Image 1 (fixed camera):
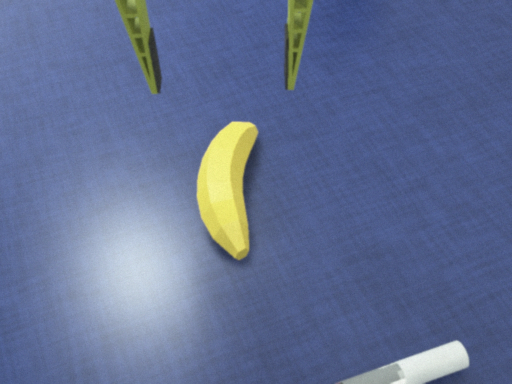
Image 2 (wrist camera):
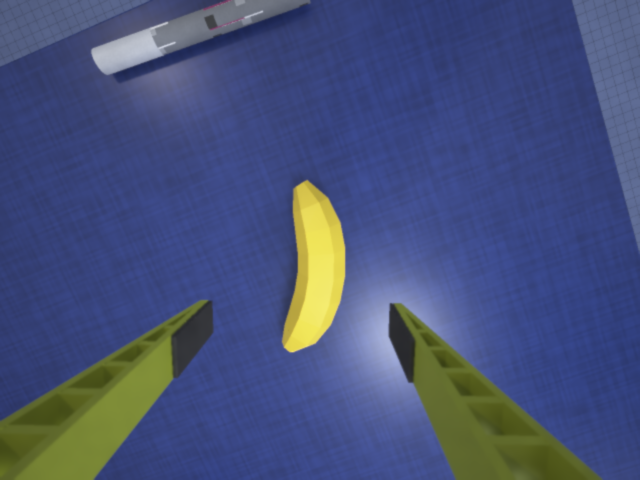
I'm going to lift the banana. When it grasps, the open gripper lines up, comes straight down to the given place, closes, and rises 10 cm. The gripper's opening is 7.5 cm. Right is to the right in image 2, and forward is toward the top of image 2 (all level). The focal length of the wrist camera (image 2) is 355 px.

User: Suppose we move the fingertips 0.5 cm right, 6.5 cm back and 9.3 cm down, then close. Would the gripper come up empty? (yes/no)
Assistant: yes
